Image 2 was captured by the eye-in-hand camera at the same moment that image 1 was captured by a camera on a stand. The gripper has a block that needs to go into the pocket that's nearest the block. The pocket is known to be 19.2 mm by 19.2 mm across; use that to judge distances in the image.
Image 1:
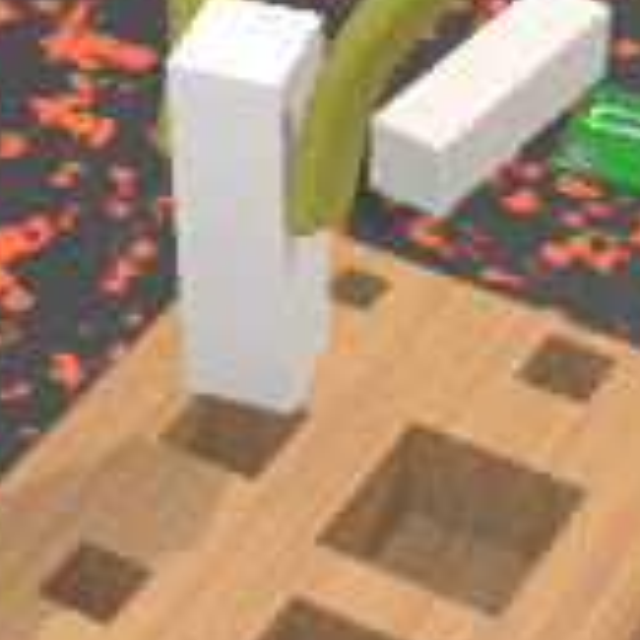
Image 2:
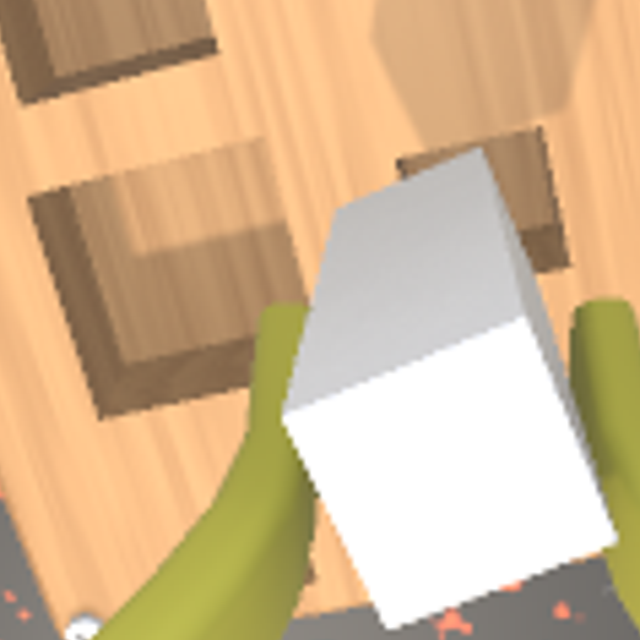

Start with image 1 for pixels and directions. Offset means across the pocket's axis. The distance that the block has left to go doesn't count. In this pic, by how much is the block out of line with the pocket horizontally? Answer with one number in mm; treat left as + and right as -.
-3.8 mm
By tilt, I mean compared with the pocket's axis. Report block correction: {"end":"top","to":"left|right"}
{"end":"top","to":"right"}
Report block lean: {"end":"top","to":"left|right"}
{"end":"top","to":"left"}
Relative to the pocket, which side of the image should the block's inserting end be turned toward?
Left
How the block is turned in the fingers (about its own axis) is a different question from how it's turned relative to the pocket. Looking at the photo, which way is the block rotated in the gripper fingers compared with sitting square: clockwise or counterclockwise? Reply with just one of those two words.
counterclockwise
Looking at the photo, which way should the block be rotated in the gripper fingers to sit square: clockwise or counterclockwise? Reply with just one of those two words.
clockwise
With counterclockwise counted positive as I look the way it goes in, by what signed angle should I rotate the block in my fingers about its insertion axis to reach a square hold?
-23°
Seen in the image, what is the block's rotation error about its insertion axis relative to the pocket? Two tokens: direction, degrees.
anticlockwise 10
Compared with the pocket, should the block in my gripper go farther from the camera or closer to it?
It should go farther from the camera.
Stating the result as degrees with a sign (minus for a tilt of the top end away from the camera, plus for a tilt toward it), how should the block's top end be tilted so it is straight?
-3°
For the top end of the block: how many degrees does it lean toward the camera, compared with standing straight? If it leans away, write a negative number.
+3°
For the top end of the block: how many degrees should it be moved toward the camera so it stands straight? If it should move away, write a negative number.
-3°
